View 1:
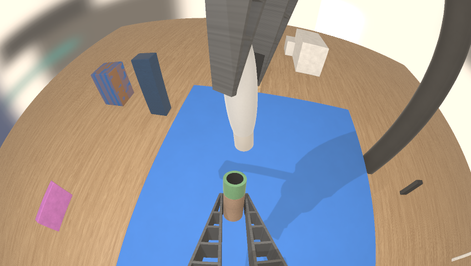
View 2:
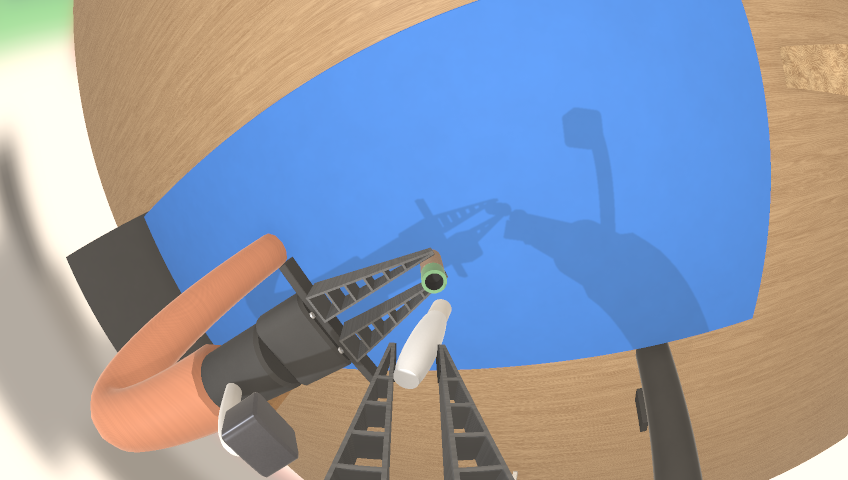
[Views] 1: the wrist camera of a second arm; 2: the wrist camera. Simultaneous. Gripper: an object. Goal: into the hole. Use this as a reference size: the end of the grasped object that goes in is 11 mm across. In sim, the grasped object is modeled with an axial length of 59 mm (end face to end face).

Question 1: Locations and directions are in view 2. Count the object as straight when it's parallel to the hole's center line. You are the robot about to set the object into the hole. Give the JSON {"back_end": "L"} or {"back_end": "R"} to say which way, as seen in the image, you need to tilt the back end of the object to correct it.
{"back_end": "R"}
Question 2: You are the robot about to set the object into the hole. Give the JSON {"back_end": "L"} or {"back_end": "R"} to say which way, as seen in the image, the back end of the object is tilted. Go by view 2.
{"back_end": "L"}
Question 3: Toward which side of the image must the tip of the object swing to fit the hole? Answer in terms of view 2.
Left
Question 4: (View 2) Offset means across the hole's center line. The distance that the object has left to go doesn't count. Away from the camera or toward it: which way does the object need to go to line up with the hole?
toward
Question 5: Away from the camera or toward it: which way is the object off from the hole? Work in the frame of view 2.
away
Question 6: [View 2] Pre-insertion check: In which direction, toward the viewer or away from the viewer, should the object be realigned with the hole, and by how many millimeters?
Toward the viewer, 3.9 mm
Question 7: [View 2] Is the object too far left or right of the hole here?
right
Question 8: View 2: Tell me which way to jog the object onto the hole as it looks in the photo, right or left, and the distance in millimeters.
Left, 1.8 millimeters
